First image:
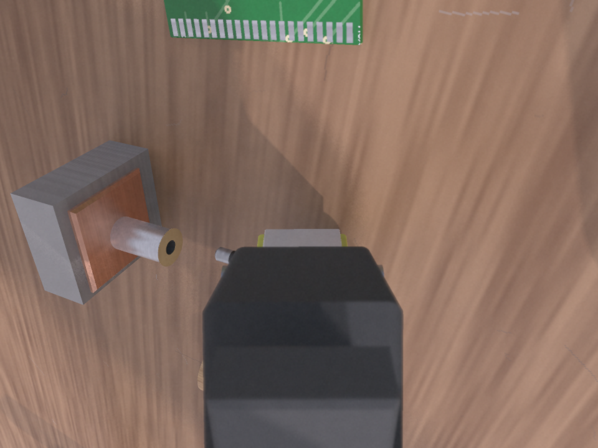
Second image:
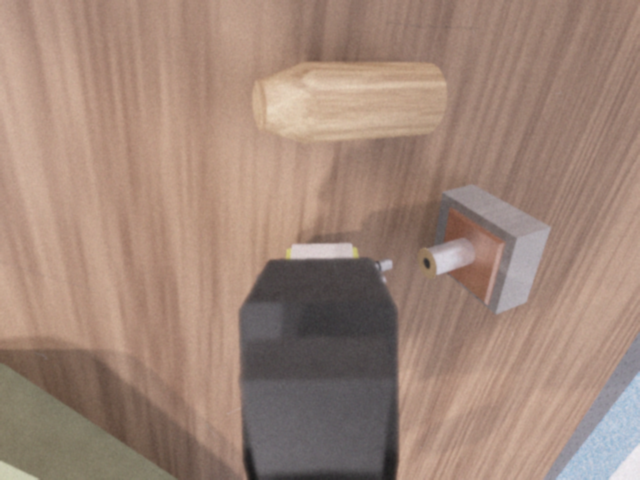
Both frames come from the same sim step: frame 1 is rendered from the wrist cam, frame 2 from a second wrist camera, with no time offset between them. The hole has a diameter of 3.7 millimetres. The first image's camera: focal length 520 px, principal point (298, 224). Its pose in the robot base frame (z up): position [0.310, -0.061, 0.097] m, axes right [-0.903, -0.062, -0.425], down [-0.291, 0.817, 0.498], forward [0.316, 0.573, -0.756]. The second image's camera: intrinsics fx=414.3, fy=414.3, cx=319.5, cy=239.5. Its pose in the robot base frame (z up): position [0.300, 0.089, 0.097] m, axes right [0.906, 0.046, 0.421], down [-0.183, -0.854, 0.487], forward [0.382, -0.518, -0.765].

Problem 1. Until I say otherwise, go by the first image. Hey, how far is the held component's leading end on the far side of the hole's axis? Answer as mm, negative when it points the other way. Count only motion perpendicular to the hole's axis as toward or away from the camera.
3.7
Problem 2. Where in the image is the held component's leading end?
(217, 253)
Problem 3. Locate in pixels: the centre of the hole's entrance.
(170, 247)
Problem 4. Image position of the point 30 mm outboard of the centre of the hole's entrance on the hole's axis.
(280, 280)
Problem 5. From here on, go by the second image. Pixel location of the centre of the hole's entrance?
(426, 263)
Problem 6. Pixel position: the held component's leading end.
(390, 262)
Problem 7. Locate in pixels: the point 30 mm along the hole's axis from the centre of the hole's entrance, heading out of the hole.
(340, 291)
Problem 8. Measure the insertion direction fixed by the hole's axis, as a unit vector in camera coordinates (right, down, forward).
[0.91, -0.24, 0.34]
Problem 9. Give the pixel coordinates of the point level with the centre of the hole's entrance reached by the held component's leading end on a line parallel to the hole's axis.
(419, 253)
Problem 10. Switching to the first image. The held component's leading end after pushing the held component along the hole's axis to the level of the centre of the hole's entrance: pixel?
(180, 242)
